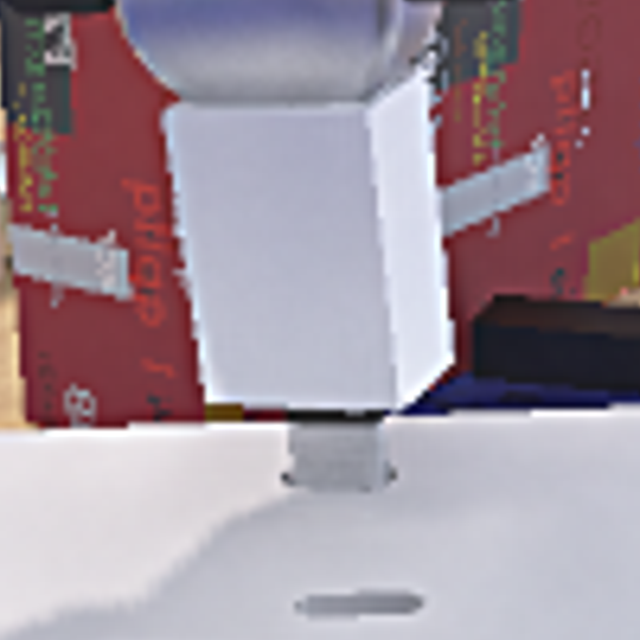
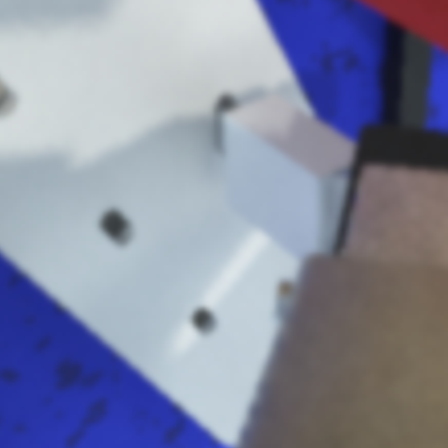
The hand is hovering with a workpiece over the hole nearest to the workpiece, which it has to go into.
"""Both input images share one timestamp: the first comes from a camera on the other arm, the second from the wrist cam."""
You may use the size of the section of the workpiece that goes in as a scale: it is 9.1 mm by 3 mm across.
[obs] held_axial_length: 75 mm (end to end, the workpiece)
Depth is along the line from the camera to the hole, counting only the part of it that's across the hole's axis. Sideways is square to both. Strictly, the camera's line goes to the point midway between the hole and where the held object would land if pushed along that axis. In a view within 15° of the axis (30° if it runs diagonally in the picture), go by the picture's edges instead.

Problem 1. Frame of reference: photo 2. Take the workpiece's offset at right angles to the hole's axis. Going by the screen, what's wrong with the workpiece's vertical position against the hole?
It's low
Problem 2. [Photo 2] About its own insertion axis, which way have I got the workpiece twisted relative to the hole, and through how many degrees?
Clockwise, through 29.3 degrees.
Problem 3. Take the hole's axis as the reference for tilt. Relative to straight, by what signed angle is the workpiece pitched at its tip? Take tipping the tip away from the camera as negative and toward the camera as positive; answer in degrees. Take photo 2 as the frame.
-6.6°
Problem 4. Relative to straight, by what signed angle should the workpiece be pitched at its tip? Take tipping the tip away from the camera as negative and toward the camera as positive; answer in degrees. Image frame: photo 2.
+6.6°
